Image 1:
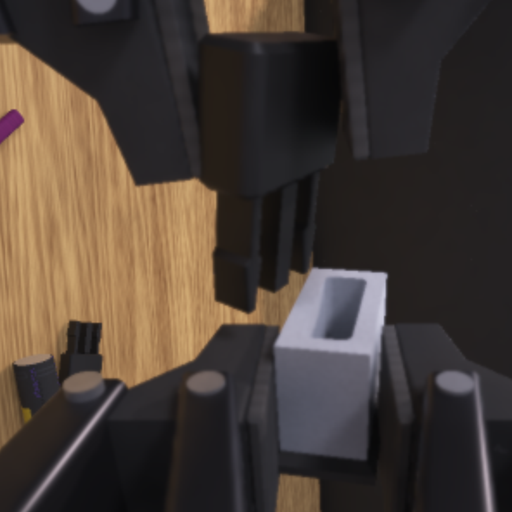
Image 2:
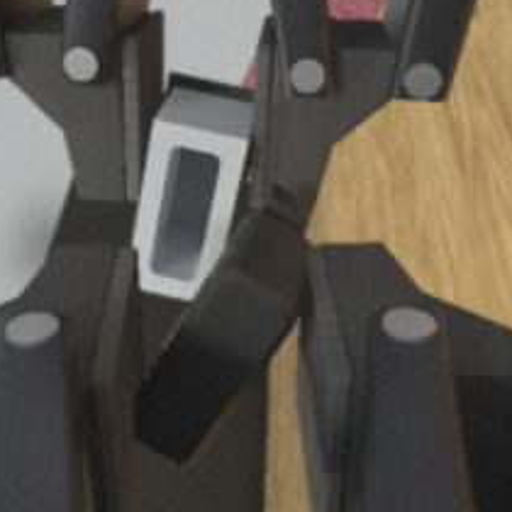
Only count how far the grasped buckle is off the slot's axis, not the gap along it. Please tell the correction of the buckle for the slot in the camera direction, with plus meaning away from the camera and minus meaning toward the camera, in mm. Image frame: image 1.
-3.2 mm
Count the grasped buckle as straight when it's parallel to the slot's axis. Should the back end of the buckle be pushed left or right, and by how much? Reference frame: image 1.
Left, 7°
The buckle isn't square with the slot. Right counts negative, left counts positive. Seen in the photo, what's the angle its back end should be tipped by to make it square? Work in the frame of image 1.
7°
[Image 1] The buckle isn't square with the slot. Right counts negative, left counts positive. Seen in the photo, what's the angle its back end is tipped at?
-7°
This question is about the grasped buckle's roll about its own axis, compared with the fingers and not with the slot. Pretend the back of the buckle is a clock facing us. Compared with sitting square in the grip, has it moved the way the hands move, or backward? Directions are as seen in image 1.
It has moved the way the hands move, 30°.
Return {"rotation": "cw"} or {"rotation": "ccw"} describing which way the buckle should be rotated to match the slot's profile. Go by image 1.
{"rotation": "ccw"}
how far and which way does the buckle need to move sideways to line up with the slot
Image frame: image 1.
11.4 mm right
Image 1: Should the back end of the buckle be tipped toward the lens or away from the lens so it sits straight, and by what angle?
Away from the lens, 3°
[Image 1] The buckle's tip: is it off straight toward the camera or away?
Away, by 3°.
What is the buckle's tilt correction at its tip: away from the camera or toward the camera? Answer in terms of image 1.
The tip needs 3° toward the camera.
